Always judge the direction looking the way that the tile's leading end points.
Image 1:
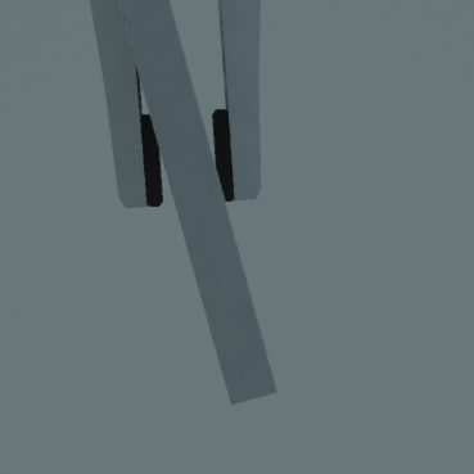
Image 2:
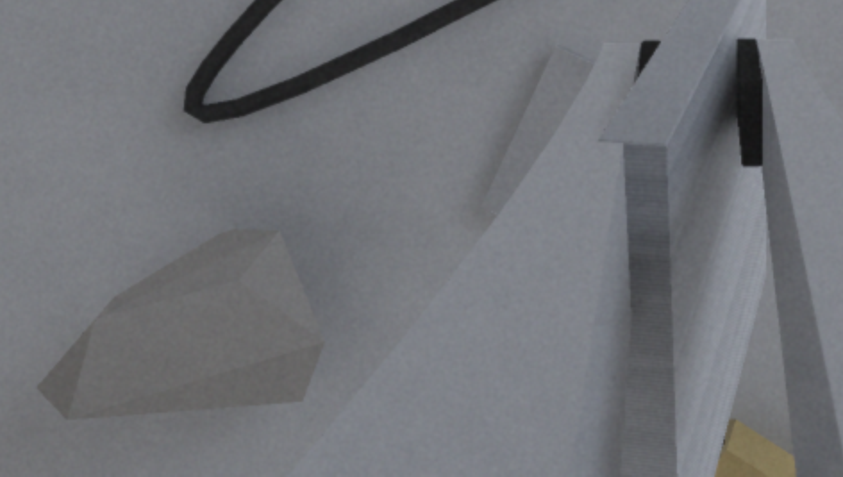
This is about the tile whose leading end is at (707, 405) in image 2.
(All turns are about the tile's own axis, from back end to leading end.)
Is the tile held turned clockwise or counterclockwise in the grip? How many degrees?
clockwise, 11 deg
